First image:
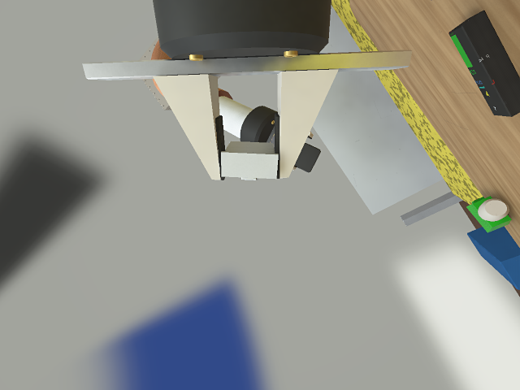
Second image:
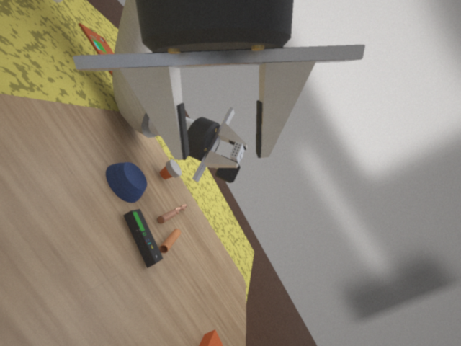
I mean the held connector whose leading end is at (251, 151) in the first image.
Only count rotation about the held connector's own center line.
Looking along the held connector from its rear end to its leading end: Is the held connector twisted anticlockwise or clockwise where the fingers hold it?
clockwise
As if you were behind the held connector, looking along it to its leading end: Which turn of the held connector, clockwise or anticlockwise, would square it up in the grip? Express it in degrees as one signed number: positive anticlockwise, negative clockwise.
4
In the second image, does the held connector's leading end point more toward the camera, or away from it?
toward
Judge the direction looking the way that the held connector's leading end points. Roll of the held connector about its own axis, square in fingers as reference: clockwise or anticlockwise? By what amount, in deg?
4° clockwise
